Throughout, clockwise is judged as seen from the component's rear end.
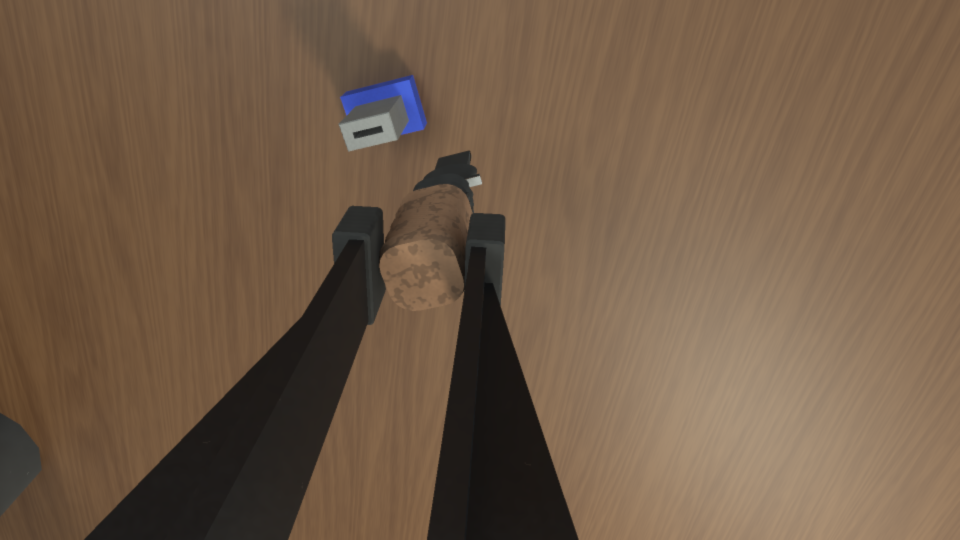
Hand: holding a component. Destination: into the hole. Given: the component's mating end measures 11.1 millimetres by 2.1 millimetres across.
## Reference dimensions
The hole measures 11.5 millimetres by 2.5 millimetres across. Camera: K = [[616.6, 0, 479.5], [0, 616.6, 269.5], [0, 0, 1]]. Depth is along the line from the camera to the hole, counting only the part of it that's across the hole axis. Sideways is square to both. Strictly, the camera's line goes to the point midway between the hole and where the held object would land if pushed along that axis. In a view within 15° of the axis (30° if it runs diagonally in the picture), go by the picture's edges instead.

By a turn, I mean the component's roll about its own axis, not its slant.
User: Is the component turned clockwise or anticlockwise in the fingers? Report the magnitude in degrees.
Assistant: 18° anticlockwise
